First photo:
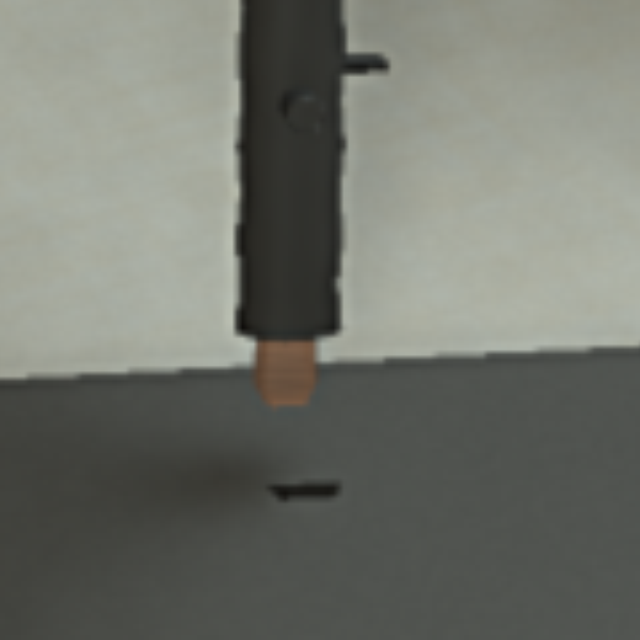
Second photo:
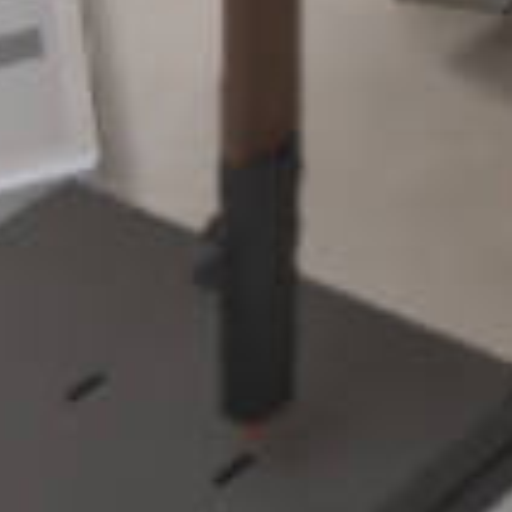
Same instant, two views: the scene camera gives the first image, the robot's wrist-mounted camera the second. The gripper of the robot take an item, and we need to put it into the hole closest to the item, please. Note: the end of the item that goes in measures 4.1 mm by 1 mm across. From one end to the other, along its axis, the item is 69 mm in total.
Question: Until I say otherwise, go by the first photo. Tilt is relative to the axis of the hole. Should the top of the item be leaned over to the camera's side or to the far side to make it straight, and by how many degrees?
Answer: To the camera's side, 17 degrees.
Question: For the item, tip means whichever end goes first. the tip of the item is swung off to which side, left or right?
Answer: right
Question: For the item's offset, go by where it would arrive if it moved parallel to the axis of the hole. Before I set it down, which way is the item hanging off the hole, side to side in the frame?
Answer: Left
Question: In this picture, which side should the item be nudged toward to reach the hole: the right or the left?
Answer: It should be nudged toward the right.
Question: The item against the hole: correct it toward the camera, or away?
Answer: toward the camera
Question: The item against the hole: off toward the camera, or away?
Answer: away
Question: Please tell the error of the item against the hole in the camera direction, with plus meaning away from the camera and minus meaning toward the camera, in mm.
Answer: +2.9 mm
